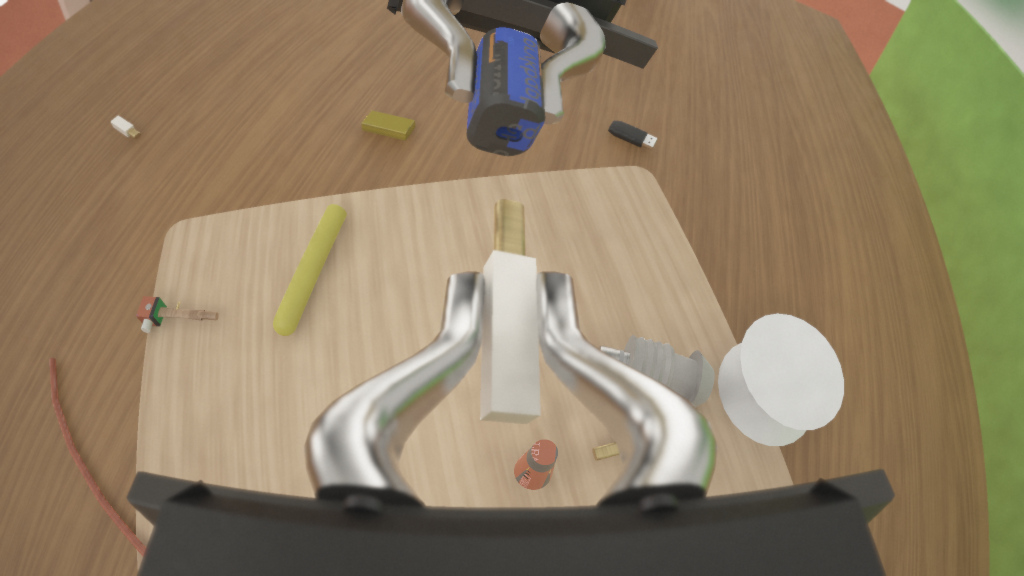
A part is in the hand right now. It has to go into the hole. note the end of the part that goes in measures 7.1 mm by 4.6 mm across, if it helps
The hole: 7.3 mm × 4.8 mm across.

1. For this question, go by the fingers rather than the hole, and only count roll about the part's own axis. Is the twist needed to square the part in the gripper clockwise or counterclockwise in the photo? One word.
counterclockwise
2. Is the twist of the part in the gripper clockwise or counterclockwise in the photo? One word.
clockwise
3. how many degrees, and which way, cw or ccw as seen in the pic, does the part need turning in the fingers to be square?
20° ccw
